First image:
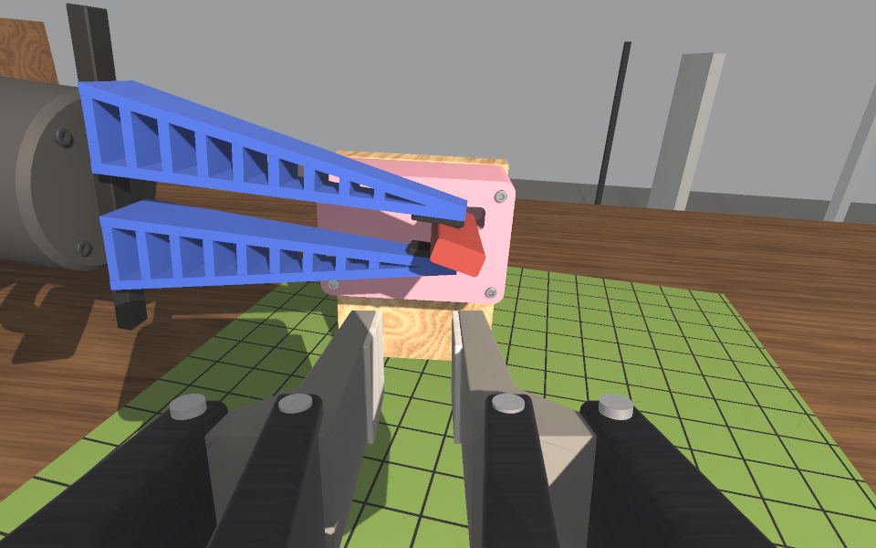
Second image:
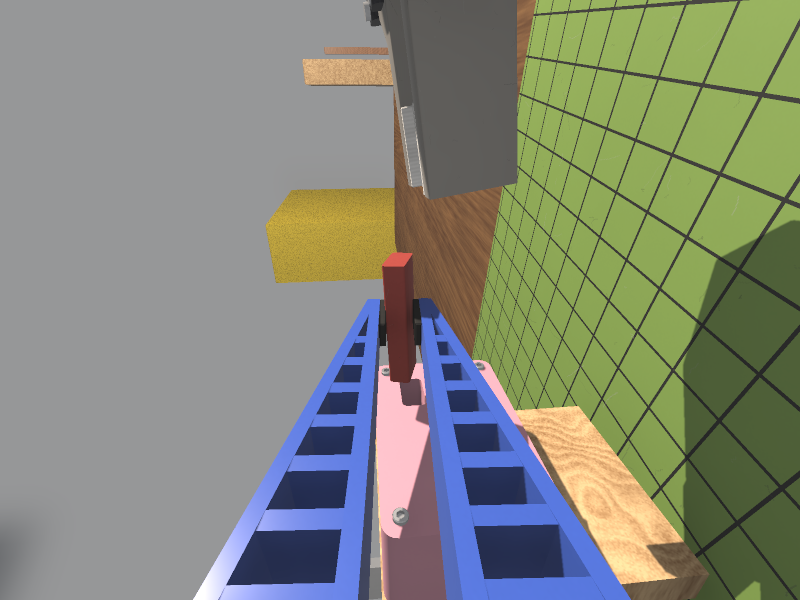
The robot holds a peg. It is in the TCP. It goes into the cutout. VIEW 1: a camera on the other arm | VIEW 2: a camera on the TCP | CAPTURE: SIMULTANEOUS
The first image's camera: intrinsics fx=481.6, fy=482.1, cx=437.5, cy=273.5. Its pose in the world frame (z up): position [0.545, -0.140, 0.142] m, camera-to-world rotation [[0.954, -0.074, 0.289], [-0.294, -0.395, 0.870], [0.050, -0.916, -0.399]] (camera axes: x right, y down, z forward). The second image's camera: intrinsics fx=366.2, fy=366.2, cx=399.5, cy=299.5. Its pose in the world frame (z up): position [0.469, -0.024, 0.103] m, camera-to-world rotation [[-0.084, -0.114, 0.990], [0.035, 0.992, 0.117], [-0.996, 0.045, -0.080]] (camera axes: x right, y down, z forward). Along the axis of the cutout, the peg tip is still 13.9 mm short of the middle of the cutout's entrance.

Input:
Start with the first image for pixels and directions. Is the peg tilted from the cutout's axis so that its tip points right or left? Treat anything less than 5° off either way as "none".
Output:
none

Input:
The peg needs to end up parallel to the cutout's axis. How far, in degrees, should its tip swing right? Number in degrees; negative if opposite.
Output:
1.4
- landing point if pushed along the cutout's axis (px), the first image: (452, 207)

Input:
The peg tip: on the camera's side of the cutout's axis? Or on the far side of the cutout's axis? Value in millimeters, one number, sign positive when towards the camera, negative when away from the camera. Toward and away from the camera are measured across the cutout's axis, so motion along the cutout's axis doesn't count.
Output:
4
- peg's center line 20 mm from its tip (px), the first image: (454, 233)
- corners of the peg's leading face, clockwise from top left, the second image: (398, 359), (416, 360), (409, 383), (389, 381)
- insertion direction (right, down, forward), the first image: [0.02, -0.40, 0.92]
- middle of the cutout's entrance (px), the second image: (412, 391)
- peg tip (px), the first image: (453, 218)
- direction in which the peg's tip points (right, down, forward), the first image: [0.00, -0.36, 0.93]

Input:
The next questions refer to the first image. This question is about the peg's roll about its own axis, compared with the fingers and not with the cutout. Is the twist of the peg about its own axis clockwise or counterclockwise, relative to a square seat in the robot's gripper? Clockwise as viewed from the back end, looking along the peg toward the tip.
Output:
clockwise

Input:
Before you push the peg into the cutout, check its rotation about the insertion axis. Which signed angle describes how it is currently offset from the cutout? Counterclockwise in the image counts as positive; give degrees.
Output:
-18.2°

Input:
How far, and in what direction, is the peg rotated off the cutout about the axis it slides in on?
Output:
18.2 degrees clockwise
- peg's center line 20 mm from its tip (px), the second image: (401, 323)

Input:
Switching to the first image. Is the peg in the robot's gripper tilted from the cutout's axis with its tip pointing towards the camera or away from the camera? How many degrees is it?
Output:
2.1° away

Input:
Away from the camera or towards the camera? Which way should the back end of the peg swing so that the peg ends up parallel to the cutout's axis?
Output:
away
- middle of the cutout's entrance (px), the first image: (463, 217)
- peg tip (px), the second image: (403, 370)
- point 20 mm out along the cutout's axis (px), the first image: (465, 234)
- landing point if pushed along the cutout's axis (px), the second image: (403, 399)

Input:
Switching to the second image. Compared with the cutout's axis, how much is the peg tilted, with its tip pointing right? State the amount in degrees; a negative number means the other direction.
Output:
2.4

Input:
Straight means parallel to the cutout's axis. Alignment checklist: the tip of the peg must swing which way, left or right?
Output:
left

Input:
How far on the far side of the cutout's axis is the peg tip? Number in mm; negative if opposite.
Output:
-5

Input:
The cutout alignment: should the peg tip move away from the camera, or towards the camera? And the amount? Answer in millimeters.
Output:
5 mm away

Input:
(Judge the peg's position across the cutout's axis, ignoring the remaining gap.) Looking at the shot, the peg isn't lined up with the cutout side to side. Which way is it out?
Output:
Left

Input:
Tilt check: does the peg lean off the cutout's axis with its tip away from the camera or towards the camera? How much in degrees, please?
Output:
0.9° towards
